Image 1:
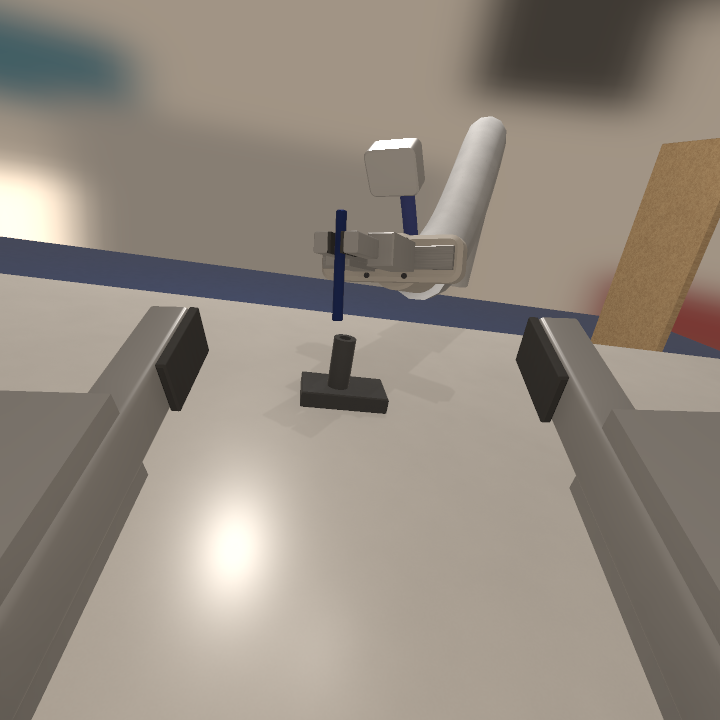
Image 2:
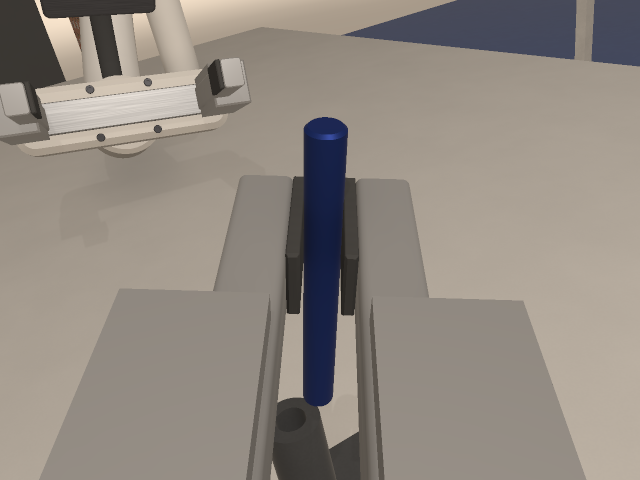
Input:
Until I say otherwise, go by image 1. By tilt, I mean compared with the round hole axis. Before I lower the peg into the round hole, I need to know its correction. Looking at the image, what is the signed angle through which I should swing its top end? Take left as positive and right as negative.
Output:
-6°
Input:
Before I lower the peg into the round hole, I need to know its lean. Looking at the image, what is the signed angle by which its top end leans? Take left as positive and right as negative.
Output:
6°
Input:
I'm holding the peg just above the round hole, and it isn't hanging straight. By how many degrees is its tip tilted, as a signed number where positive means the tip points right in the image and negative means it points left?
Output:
6°
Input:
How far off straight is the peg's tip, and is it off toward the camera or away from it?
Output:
14°, toward the camera
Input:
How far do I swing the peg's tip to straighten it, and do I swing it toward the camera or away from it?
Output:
14°, away from the camera
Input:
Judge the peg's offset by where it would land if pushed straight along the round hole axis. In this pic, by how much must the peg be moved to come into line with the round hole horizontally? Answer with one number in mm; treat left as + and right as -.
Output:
-7.1 mm
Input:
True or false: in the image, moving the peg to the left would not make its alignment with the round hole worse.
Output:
False
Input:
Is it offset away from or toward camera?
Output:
Away
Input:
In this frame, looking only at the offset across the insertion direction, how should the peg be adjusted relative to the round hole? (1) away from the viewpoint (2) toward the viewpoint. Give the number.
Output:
2
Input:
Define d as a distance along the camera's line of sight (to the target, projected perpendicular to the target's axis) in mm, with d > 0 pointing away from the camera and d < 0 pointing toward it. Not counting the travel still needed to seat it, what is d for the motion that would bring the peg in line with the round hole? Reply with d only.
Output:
-5.7
